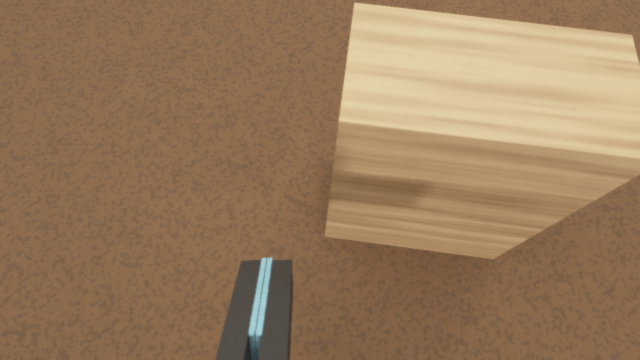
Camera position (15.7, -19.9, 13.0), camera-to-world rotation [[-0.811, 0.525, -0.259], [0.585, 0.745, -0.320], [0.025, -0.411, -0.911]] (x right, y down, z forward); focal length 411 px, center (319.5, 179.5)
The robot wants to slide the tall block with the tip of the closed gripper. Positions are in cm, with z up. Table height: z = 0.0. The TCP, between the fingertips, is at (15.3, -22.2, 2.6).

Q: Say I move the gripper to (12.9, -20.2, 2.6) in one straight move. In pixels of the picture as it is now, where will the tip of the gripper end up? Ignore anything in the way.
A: (392, 283)

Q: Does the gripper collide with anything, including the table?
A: No

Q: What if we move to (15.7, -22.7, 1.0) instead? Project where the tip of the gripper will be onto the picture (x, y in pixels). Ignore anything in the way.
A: (253, 277)

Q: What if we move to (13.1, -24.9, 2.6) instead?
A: (283, 150)

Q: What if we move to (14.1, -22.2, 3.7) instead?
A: (306, 233)
